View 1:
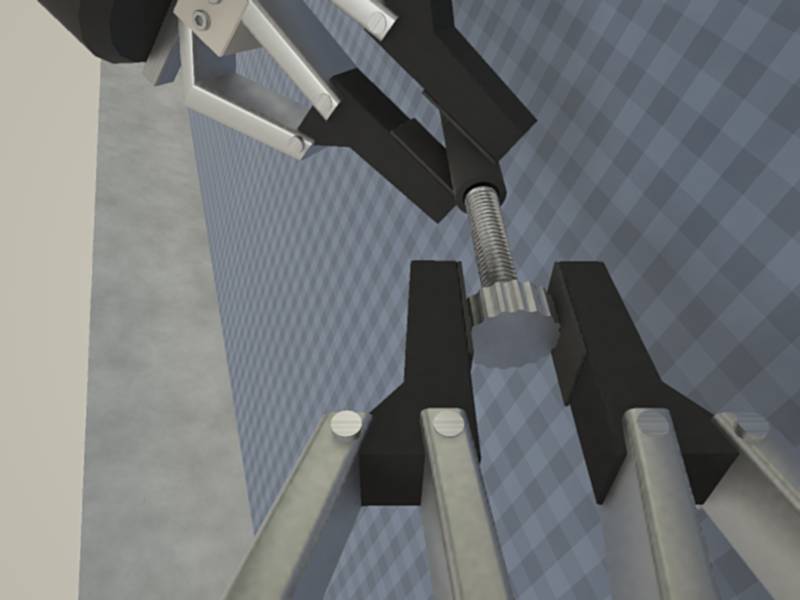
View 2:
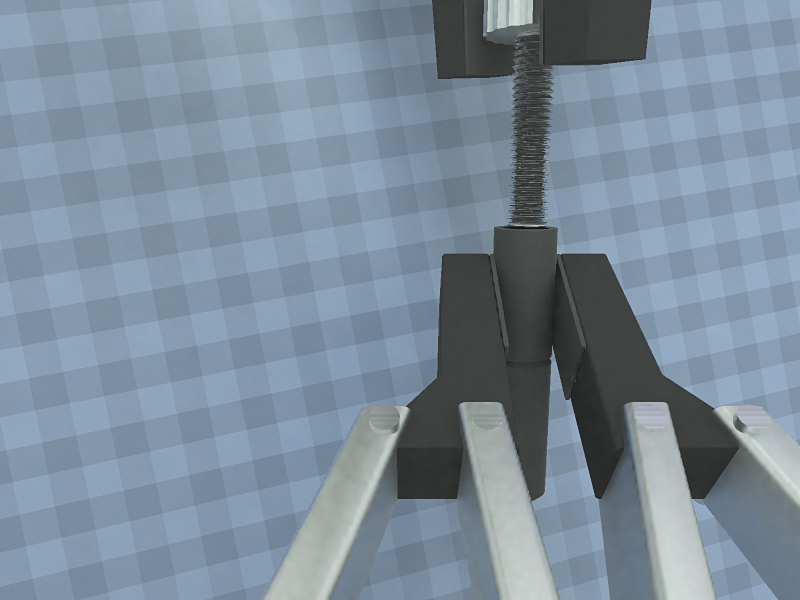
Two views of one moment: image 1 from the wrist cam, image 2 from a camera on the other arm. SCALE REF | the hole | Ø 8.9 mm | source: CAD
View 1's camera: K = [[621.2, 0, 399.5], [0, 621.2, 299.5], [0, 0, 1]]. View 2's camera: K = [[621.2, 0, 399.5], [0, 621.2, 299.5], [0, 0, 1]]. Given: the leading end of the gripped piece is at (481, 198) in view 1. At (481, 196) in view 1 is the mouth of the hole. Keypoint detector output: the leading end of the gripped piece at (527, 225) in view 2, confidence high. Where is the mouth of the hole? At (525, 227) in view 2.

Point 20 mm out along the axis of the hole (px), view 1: (494, 255)
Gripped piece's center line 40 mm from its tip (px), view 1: (509, 330)
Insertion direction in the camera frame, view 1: [-0.06, -0.76, 0.65]
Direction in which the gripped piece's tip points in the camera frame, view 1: [-0.06, -0.76, 0.65]
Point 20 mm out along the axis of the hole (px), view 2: (529, 122)
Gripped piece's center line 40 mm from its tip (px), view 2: (536, 8)
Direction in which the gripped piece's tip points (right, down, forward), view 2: [0.00, 0.98, 0.20]
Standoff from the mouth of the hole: 0.4 mm
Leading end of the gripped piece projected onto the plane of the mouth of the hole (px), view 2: (527, 227)
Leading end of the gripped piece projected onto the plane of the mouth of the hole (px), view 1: (480, 197)
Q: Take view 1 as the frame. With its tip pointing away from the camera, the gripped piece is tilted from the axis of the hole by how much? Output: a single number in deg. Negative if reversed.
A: 0.1
